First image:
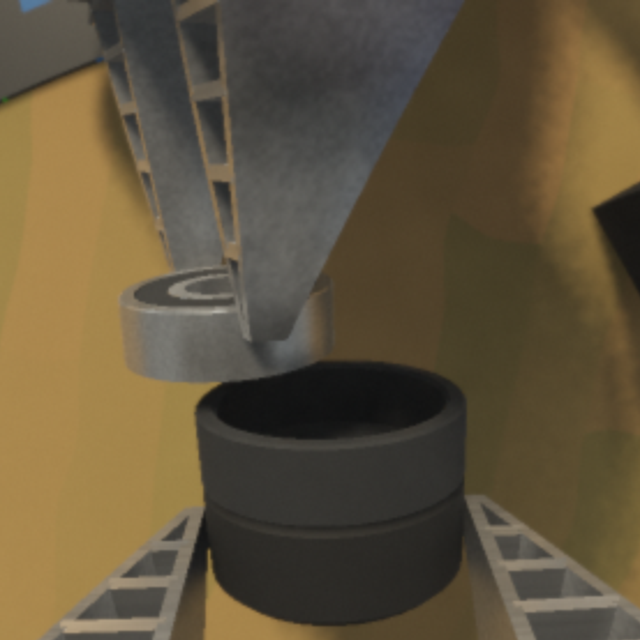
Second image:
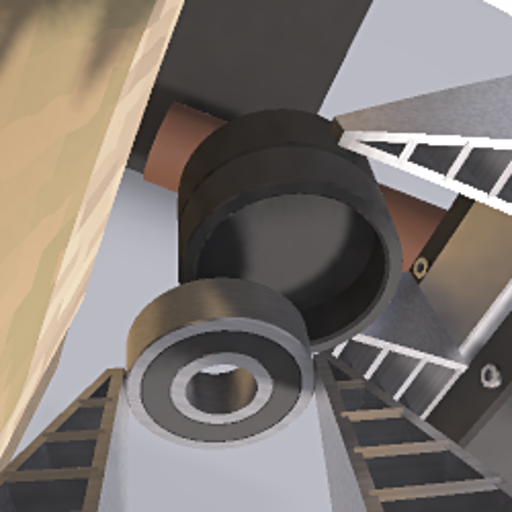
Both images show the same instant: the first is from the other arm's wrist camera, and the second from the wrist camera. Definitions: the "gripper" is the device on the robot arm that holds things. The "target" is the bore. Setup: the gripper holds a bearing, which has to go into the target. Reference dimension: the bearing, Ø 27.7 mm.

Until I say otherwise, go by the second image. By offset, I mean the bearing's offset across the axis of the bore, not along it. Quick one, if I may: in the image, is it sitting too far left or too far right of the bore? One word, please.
left
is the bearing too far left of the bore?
yes
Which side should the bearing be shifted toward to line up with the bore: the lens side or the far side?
the lens side
